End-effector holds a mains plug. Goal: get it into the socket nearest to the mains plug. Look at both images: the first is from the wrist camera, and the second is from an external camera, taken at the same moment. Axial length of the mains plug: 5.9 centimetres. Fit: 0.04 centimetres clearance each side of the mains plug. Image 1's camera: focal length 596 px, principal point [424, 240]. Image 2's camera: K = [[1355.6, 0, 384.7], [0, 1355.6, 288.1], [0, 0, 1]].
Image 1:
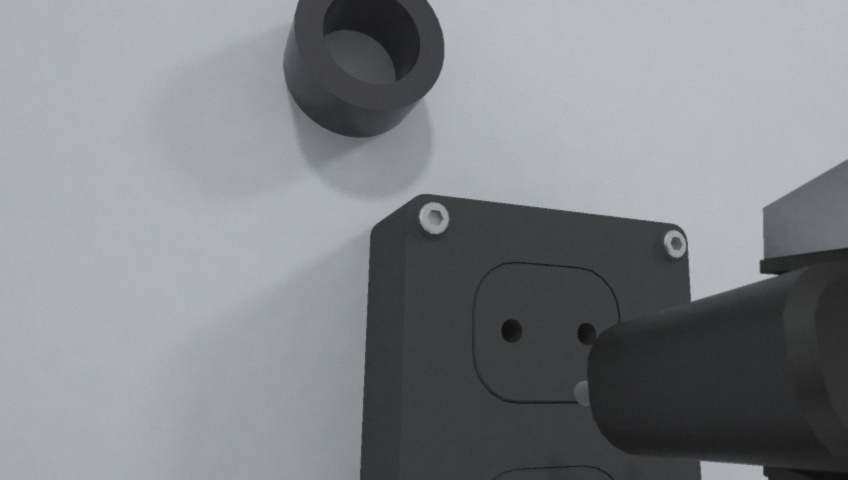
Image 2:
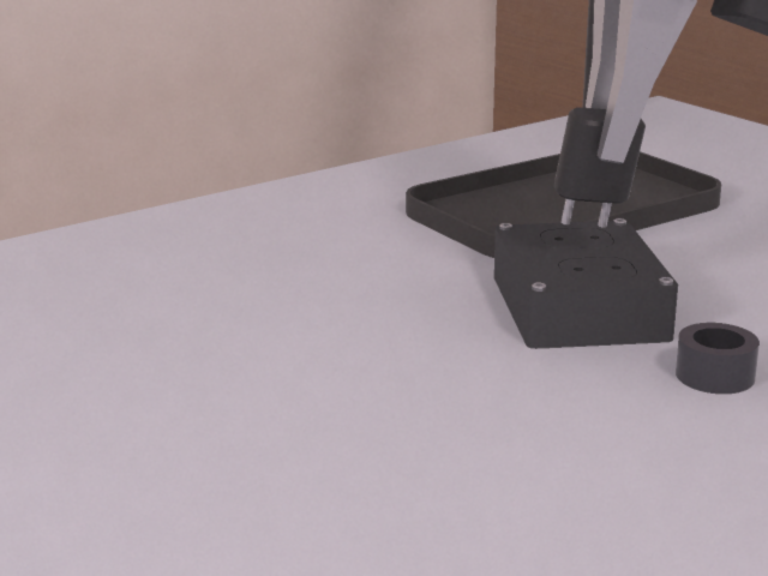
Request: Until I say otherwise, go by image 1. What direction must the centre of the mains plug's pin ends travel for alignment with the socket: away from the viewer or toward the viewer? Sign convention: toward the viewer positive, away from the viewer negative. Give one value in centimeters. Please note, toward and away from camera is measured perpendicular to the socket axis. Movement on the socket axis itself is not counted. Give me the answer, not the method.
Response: 0.53

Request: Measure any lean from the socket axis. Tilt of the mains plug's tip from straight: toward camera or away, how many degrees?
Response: Away, 7°
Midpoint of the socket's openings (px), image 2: [597, 268]
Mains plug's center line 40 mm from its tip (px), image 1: [803, 377]
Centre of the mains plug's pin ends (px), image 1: [629, 394]
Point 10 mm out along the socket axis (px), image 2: [598, 249]
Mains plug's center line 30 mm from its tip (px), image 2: [595, 170]
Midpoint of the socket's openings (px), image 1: [550, 332]
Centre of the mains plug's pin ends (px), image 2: [583, 224]

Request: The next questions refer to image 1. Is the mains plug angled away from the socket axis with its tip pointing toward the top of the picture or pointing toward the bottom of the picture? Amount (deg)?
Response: Down, 7°

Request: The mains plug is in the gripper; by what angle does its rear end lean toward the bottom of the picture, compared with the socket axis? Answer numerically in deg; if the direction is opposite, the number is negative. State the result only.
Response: -7
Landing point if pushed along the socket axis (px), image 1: [571, 387]
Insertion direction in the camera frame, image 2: [0.00, 0.92, 0.39]
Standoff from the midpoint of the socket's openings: 1.90 cm
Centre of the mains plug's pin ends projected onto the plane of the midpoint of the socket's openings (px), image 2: [581, 260]

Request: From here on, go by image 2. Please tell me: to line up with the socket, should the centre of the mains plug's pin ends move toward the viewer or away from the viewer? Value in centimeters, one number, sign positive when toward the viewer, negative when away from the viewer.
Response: 1.00

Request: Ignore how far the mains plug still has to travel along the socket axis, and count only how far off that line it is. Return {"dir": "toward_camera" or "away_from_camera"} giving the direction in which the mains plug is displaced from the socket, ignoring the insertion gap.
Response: {"dir": "away_from_camera"}
